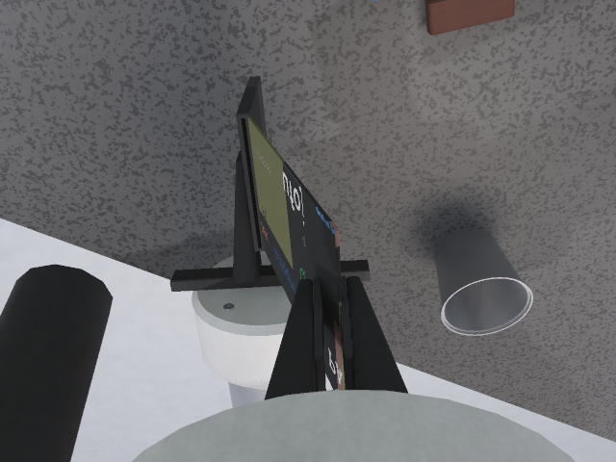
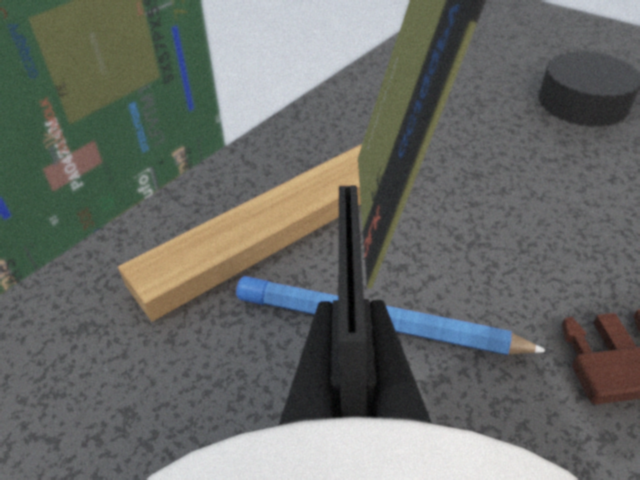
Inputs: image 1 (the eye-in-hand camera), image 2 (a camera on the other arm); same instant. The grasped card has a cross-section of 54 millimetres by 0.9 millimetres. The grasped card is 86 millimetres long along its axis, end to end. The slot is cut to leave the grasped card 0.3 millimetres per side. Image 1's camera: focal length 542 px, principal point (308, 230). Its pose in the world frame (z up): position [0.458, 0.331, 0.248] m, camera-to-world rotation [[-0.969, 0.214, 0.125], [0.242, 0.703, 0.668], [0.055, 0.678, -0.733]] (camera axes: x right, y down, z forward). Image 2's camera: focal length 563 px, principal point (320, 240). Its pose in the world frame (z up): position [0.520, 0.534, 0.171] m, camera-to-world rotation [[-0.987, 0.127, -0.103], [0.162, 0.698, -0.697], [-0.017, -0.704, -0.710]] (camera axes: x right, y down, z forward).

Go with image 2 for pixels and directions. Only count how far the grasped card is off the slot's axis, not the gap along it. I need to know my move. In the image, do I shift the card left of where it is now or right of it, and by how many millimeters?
Left of it, 3.0 mm

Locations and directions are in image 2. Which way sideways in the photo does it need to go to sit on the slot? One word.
left

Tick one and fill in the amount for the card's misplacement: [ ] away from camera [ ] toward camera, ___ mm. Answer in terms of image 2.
Away from camera, 3.0 mm

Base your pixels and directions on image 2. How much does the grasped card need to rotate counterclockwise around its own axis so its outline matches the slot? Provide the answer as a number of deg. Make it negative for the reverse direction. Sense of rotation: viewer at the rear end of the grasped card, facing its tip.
0

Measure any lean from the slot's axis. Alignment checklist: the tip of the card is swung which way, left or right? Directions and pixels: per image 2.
left

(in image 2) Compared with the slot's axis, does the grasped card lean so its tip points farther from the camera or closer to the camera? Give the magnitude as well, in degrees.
closer, 1°
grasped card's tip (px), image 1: (257, 187)
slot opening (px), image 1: (252, 187)
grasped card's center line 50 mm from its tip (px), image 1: (297, 254)
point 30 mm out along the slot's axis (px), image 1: (244, 226)
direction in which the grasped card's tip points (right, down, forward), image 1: [-0.31, -0.45, 0.84]
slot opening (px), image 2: (349, 246)
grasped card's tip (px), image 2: (362, 211)
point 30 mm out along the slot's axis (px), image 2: (345, 110)
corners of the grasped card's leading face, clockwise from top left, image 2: (357, 161), (360, 162), (371, 284), (366, 283)
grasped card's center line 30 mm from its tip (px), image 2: (411, 73)
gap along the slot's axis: 0.68 cm
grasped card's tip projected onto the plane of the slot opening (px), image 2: (363, 238)
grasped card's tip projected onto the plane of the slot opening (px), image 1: (259, 180)

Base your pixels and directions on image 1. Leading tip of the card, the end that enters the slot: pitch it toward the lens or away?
Toward the lens

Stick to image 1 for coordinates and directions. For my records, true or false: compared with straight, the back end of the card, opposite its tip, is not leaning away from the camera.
True
